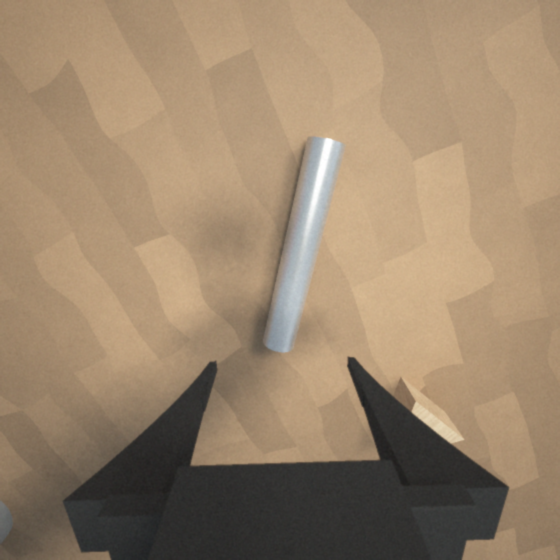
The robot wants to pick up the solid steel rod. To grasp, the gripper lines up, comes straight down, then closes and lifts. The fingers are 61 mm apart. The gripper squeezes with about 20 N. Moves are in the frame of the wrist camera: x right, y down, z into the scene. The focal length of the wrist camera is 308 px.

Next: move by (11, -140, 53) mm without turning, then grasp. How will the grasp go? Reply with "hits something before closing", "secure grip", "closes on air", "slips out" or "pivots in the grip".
closes on air

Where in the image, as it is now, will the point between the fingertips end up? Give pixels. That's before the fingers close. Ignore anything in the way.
(299, 121)

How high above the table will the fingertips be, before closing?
12 mm

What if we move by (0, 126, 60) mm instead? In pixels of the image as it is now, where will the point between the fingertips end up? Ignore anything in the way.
(281, 529)

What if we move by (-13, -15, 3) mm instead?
(255, 329)

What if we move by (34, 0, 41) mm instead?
(337, 345)

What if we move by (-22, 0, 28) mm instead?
(241, 349)

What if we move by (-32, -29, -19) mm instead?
(203, 305)

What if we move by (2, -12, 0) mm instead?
(285, 337)

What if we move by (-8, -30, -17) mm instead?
(263, 302)

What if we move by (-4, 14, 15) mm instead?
(274, 382)
